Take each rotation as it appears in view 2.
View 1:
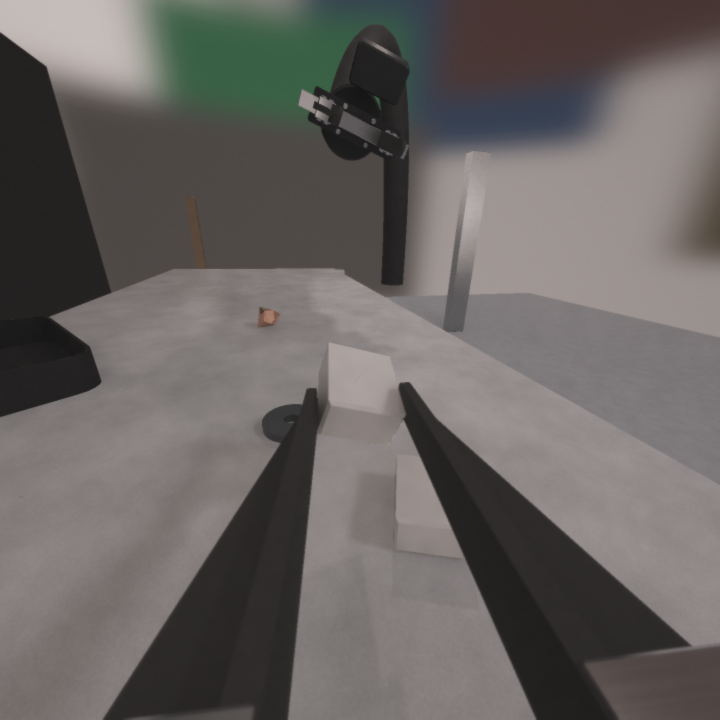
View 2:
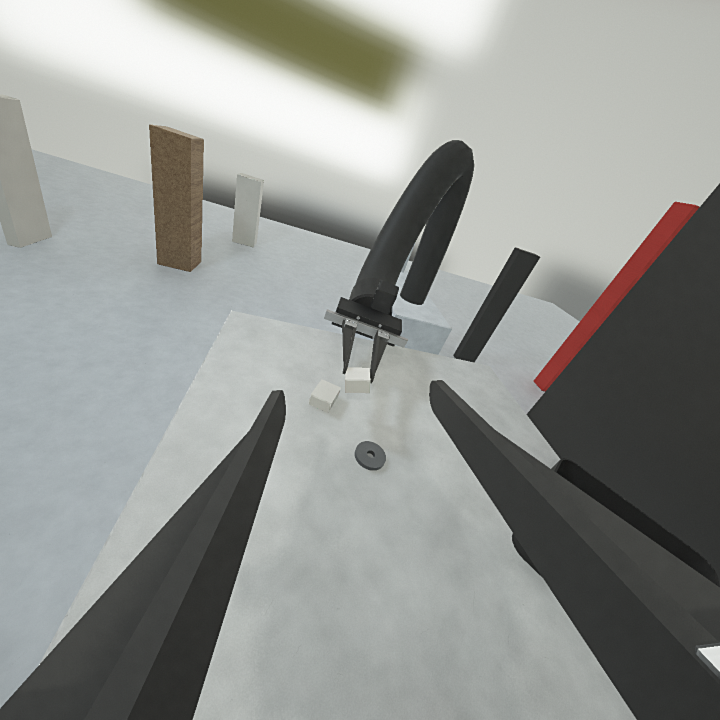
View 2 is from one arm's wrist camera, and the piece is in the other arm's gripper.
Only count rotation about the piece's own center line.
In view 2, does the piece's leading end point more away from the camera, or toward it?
toward

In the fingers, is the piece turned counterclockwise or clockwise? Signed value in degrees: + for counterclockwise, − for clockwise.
19

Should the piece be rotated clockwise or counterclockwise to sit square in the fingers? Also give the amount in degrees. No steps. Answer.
clockwise, 19 degrees
